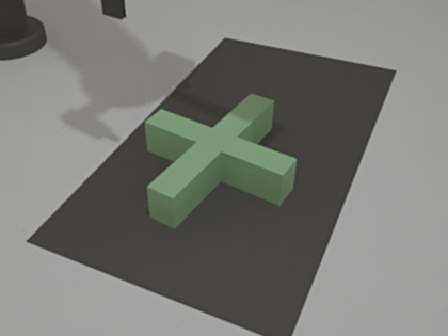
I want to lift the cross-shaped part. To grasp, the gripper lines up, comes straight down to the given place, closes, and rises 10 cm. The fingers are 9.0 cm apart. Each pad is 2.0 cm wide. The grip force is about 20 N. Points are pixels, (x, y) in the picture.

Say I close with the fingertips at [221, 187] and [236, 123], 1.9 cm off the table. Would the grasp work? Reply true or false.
false
